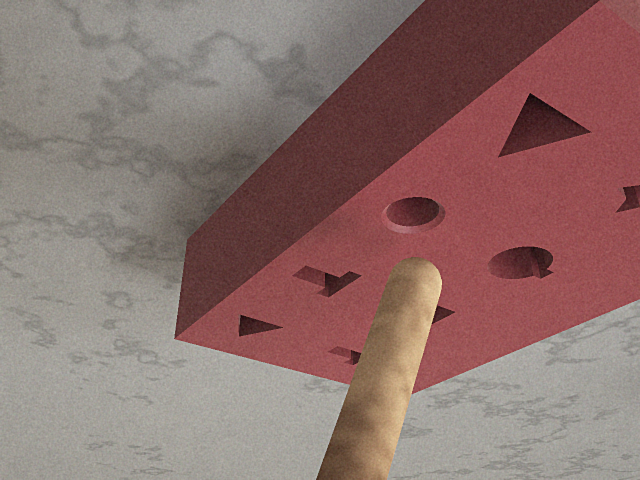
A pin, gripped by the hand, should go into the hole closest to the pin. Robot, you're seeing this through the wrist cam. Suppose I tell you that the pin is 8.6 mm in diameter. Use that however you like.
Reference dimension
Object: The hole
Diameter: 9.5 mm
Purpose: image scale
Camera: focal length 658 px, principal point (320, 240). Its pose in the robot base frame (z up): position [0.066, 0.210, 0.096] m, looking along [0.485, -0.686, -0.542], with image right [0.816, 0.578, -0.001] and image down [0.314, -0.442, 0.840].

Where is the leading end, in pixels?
(421, 264)
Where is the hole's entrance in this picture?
(413, 216)
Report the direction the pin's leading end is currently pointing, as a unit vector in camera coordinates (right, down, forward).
[0.33, -0.71, 0.63]
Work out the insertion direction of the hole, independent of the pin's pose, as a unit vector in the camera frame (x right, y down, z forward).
[0.00, -0.84, 0.54]
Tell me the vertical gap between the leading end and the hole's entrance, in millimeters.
11.8
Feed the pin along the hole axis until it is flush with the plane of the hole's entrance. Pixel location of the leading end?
(415, 206)
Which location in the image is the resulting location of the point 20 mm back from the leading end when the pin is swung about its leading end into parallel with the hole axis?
(432, 380)
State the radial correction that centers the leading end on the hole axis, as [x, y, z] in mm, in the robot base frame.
[1.7, -2.4, 0.0]
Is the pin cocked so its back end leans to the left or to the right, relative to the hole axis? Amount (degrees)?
18° left
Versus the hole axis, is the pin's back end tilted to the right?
No
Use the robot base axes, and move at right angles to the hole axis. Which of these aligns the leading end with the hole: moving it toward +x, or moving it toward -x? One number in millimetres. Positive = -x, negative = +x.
-1.7
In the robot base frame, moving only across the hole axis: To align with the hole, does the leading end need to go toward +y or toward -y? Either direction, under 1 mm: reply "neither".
-y
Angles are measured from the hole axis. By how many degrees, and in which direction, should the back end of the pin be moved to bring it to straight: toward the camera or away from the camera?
12°, away from the camera
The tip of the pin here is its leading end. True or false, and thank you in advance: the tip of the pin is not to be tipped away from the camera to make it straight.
True
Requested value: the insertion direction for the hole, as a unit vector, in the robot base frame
[0.00, 0.00, -1.00]
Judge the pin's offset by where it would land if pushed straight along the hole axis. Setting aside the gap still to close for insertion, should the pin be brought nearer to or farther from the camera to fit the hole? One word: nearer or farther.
farther
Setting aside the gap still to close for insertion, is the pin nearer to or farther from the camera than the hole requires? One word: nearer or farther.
nearer
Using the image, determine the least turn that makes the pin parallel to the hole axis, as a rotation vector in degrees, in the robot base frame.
[-4, 21, 0]
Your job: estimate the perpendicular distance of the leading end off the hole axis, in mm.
2.9
